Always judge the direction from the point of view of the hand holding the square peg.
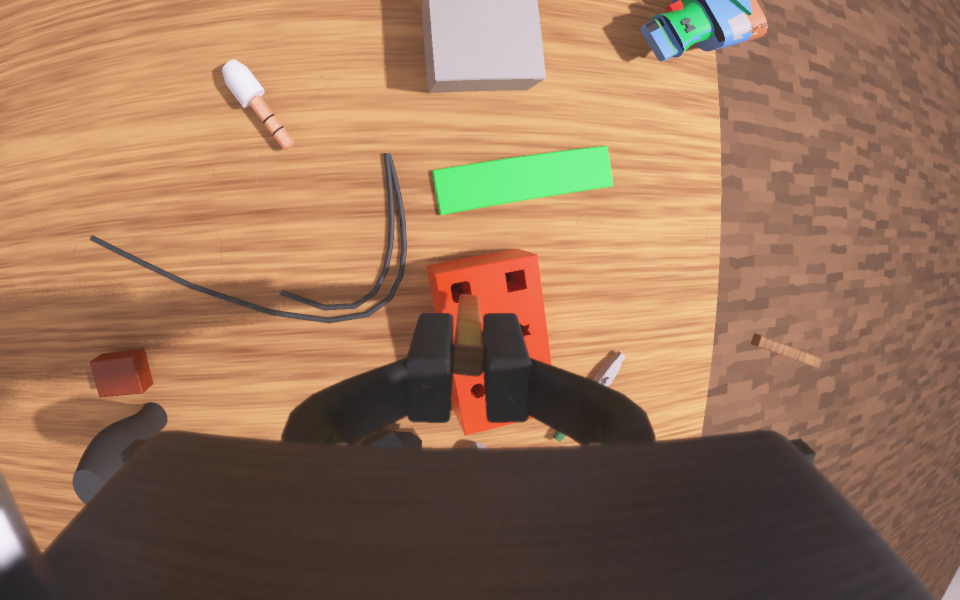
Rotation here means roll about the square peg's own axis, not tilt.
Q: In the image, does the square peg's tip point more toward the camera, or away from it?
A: Away

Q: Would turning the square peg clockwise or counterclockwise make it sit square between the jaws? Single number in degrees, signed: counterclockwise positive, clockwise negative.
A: 7
